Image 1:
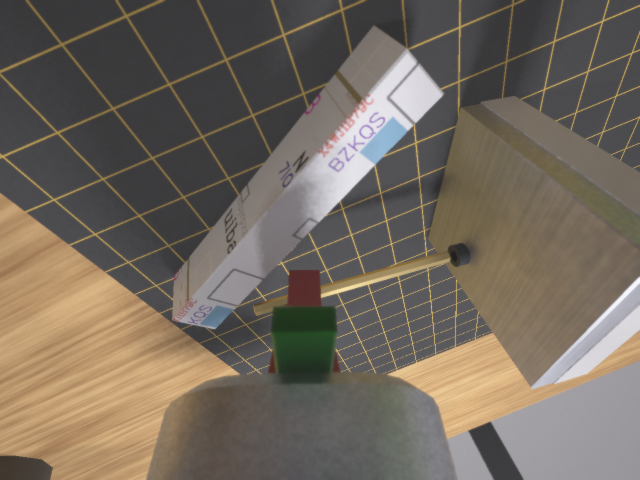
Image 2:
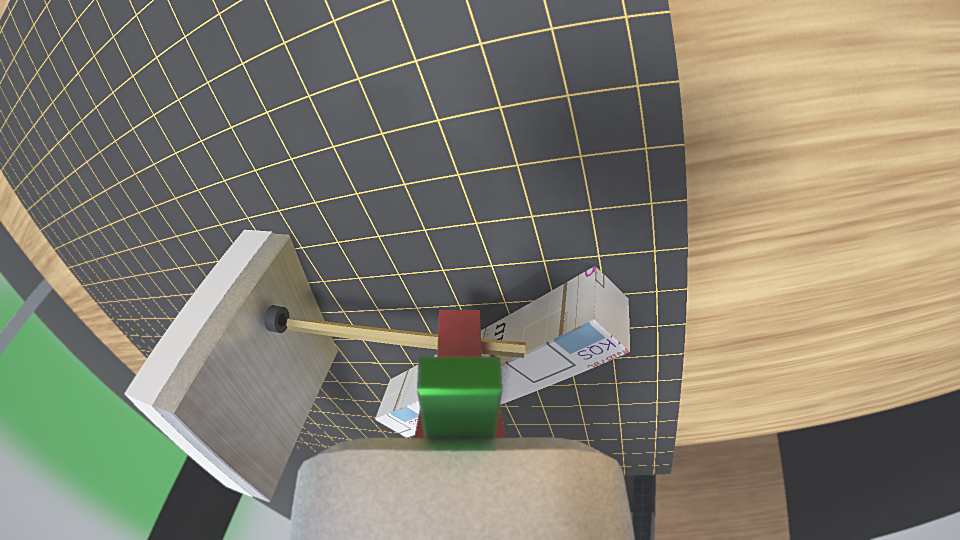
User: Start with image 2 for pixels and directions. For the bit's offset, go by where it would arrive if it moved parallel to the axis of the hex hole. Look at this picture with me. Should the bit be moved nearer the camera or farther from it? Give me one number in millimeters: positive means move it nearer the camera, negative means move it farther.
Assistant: +0.8 mm

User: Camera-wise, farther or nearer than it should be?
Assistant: Farther

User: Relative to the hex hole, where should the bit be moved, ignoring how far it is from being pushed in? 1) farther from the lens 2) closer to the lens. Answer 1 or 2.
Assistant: 2

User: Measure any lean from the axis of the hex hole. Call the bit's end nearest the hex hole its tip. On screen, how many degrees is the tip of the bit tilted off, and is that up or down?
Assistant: 2°, down

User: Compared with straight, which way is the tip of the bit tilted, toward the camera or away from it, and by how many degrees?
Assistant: Away from the camera, 2°

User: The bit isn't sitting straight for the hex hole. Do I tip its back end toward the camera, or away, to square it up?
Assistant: Away

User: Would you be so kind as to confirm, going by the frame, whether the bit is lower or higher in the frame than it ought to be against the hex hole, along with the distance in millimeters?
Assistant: Lower, 0.7 mm

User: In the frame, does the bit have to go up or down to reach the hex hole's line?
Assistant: It has to go up in the frame.
